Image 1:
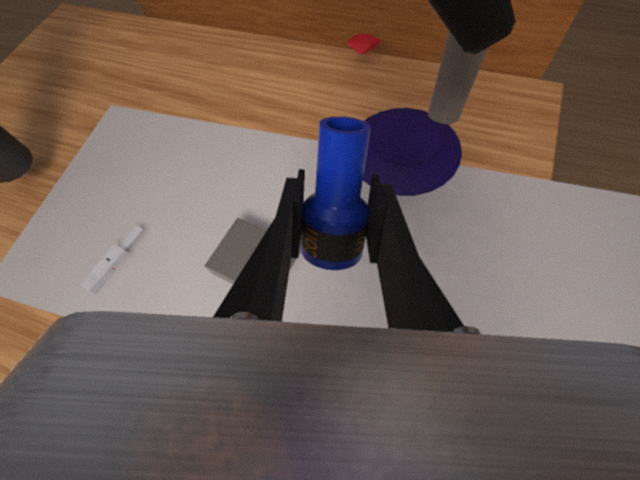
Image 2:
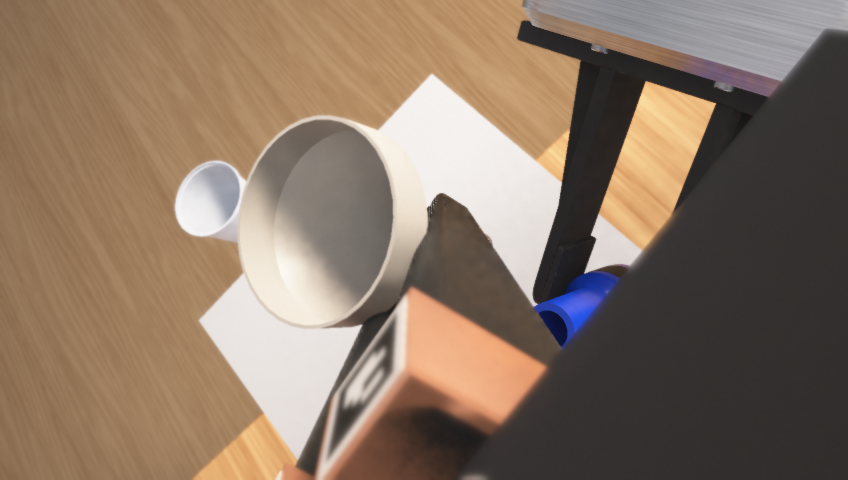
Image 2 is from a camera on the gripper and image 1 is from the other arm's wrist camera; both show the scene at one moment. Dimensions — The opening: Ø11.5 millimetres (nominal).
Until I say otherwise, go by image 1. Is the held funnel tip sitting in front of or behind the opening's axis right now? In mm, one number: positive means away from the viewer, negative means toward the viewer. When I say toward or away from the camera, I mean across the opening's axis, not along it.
-11.6
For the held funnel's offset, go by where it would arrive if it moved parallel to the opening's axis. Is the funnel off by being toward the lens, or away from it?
Toward the lens, 11.6 mm.
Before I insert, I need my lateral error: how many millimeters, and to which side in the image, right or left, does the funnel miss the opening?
26.7 mm, right
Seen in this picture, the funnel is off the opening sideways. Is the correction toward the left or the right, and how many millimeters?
Toward the left, 26.7 mm
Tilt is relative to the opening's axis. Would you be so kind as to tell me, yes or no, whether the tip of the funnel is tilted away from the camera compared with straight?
Yes
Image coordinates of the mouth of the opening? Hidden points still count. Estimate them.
(345, 124)
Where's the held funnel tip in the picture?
(443, 115)
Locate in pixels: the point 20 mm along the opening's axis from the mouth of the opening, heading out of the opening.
(352, 53)
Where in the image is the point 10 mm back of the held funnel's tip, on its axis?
(456, 77)
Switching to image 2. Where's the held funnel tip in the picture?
(480, 247)
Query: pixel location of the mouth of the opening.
(549, 330)
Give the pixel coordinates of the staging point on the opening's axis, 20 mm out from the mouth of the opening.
(511, 346)
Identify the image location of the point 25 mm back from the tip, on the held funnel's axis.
(432, 239)
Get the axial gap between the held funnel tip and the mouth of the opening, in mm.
9.7
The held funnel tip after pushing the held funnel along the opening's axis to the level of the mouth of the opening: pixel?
(499, 243)
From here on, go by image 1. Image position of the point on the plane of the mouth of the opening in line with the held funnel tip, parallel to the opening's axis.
(434, 150)
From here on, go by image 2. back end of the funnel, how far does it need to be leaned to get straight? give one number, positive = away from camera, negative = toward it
+9.3°
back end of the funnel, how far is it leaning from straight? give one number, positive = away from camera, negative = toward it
-9.3°
